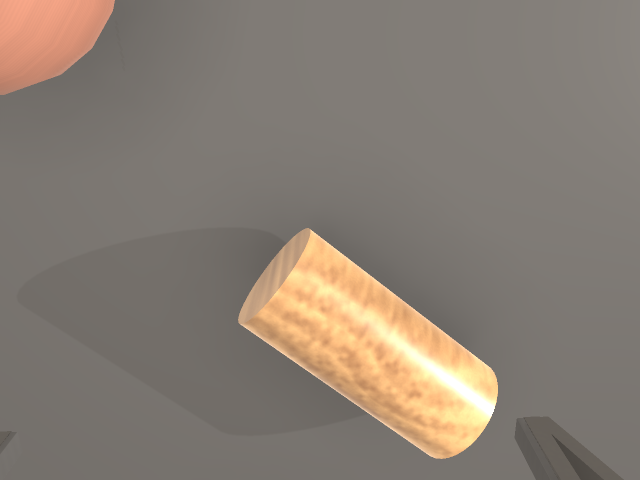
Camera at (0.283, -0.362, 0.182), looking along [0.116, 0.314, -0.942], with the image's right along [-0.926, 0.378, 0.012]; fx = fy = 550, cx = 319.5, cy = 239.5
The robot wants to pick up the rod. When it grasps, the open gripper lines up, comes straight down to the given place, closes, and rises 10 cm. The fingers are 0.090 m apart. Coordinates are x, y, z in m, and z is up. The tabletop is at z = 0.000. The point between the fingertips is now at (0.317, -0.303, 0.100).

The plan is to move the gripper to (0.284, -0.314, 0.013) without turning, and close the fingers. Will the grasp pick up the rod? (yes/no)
no

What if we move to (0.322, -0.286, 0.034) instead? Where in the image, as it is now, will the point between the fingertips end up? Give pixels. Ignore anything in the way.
(291, 339)

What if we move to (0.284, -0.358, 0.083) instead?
(316, 70)

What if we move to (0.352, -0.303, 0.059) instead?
(154, 373)

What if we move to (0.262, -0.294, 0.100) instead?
(571, 373)
